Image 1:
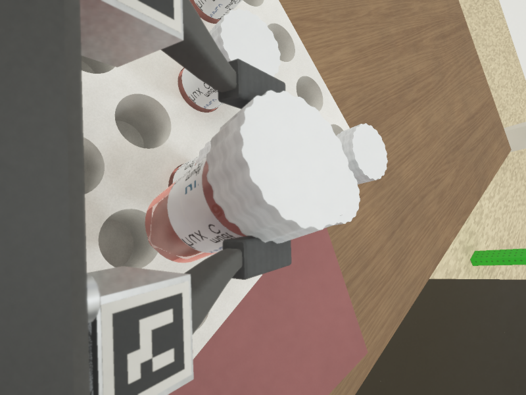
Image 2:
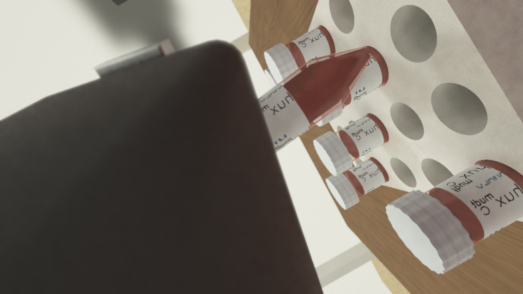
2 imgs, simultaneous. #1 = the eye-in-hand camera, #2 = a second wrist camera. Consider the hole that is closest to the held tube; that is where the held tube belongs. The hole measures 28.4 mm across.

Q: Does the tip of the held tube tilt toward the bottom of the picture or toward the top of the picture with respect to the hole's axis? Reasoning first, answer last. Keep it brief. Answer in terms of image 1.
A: Tip at [156, 239]
50 mm back along its center line: [217, 205]
If it were straight, that would be at [218, 227]
The difference has a component of 21.7 px toward the top of the picture
At about 3.21 px/mm, that's 21.7 / 3.21 = 6.8 mm
Its back end leans asin(6.8 / 50) = 8° that way, so its tip points toward the bottom of the picture
=> Down
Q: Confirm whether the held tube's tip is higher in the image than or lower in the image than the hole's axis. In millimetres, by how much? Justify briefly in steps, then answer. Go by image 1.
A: Tip at [156, 239], hole at [131, 239]
Gap along the axis ≈ 21.8 mm
Pushed straight in, it lands at [138, 243]
Its miss has a component of 5.6 px toward the bottom of the picture
Scale that way ≈ 2.16 px/mm
Offset = 5.6 / 2.16 = 2.6 mm
=> 2.6 mm lower
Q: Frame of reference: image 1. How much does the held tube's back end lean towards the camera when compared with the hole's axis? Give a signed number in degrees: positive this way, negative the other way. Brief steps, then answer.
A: Tip at [156, 239]
50 mm back along its center line: [217, 205]
If it were straight, that would be at [218, 227]
The difference has a component of 3.7 px further from the camera
At about 2.75 px/mm, that's 3.7 / 2.75 = 1.3 mm
Its back end leans asin(1.3 / 50) = 1° that way, so its tip points nearer to the camera
=> -1
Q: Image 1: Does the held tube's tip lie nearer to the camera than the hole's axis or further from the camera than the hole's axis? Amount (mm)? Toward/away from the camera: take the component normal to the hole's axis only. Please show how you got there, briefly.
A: Image 1: tip at [156, 239], hole at [131, 239]
Image 2: tip at [367, 52], hole at [411, 35]
Let g be the gap along the axis, d the offset away from image 1's camera, and s the offset downward in image 1
s ≈ 2.6 mm
In image 1 it looks 9.5 mm out along the axis: 0.32 g + 0.95 d - 0.02 s = 9.5
In image 2 it looks 18.4 mm out along the axis: 0.79 g + 0.57 d - 0.21 s = 18.4
Solving: g = 22.1 mm, d = 2.6 mm
=> 2.6 mm further
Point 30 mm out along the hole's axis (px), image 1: [156, 233]
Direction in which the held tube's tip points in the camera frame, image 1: [-0.61, 0.30, 0.73]
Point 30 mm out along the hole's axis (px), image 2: [357, 65]
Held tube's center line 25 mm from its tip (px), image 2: [325, 83]
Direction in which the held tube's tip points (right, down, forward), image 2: [0.81, -0.59, -0.08]
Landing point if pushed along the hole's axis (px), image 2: [406, 30]
